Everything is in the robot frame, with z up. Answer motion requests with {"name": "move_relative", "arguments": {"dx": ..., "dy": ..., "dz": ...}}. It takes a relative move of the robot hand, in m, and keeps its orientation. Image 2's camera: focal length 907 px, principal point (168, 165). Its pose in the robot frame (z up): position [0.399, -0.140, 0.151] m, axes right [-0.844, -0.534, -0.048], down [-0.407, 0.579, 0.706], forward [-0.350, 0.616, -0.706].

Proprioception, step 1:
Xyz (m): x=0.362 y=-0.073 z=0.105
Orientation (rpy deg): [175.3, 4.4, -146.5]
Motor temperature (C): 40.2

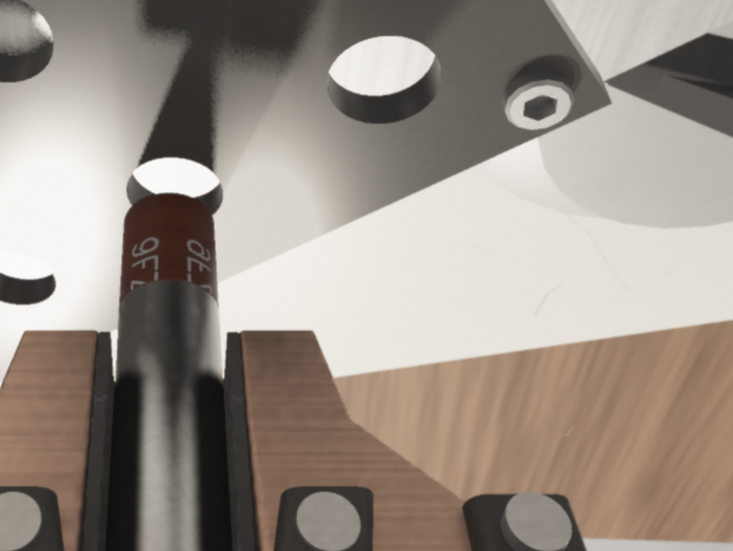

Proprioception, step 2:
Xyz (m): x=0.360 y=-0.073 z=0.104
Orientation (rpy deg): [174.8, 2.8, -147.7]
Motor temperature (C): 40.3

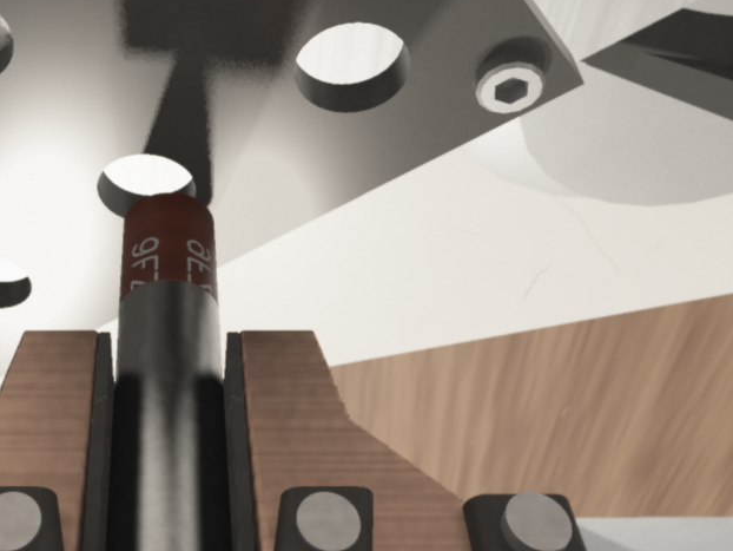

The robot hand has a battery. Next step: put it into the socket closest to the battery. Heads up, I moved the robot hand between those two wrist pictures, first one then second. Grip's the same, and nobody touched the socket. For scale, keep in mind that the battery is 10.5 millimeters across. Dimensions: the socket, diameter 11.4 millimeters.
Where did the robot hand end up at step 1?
x=0.362 y=-0.073 z=0.105
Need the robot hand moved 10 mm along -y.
{"name": "move_relative", "arguments": {"dx": 0.000, "dy": -0.010, "dz": 0.000}}
